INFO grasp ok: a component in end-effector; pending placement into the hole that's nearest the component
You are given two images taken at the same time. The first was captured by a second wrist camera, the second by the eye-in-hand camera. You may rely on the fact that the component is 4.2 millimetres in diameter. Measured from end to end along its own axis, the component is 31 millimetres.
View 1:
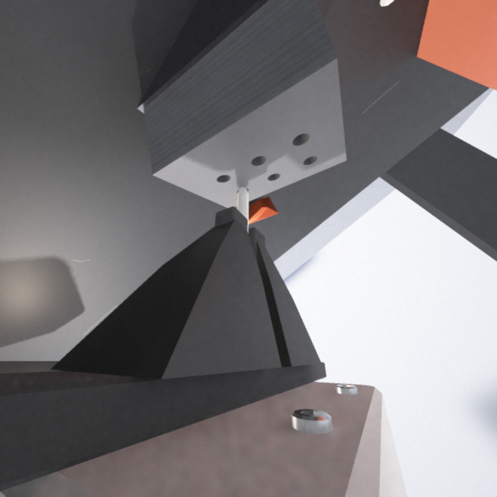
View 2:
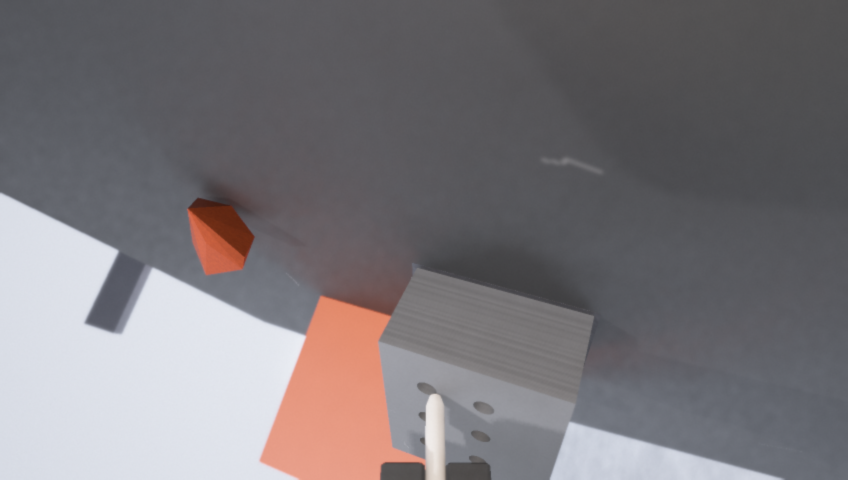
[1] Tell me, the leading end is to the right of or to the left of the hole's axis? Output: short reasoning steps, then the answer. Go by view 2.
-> Leading end at [435, 397], hole at [426, 388]
Gap along the axis ≈ 0.6 mm
Pushed straight in, it lands at [436, 394]
Its miss has a component of 11.1 px right
Scale that way ≈ 4.43 px/mm
Offset = 11.1 / 4.43 = 2.5 mm
Answer: Right
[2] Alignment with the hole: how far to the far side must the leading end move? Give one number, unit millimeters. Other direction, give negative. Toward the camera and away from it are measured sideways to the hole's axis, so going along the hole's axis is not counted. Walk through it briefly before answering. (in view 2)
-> View 2: leading end at [435, 397], hole at [426, 388]
View 1: leading end at [243, 189], hole at [242, 191]
Let g be the gap along the axis, d the offset away from view 2's camera, and s the offset to the right in view 2
s ≈ 2.5 mm
In view 2 it looks 0.9 mm out along the axis: 0.88 g + 0.47 d - 0.01 s = 0.9
In view 1 it looks 0.2 mm across the axis (right is positive): 0.98 d - 0.2 s = 0.2
Solving: g = 0.7 mm, d = 0.7 mm
Answer: -0.7
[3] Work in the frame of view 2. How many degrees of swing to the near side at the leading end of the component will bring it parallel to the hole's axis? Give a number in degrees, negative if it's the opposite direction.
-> 7
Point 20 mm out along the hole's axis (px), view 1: [253, 239]
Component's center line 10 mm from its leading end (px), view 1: [242, 210]
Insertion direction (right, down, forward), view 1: [-0.20, -0.96, 0.18]
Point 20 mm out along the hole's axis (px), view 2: [391, 471]
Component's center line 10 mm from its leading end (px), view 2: [435, 438]
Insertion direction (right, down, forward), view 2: [0.36, -0.66, 0.66]
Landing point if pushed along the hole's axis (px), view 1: [242, 188]
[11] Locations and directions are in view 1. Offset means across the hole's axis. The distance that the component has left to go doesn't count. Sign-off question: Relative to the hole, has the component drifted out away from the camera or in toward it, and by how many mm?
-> In toward the camera, 2.6 mm
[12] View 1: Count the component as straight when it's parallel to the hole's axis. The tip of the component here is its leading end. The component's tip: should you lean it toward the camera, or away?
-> toward
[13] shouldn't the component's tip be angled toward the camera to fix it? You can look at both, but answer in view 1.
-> yes
